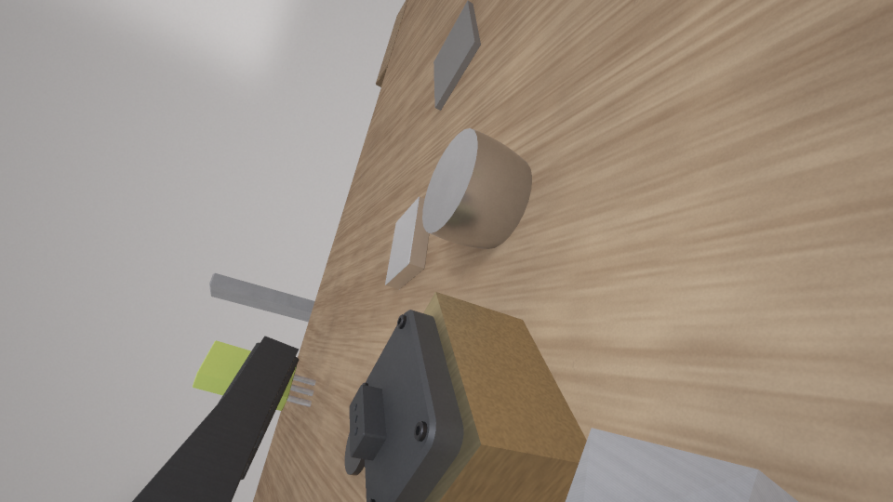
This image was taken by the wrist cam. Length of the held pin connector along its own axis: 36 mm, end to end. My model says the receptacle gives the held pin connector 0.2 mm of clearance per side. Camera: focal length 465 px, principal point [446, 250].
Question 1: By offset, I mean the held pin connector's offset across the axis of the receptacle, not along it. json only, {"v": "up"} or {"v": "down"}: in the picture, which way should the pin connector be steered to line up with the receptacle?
{"v": "down"}

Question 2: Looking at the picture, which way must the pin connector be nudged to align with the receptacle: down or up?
Down

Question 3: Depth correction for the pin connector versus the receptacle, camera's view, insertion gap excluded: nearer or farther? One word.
nearer

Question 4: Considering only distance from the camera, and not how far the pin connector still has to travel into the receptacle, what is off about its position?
It is too far from the camera

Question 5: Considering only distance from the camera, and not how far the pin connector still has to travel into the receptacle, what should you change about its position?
Move it closer to the camera

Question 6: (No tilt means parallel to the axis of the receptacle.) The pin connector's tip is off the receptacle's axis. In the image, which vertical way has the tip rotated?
Down

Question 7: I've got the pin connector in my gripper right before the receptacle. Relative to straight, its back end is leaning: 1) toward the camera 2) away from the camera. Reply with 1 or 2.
2

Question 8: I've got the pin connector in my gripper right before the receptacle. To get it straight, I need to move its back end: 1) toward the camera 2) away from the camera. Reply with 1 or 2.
1
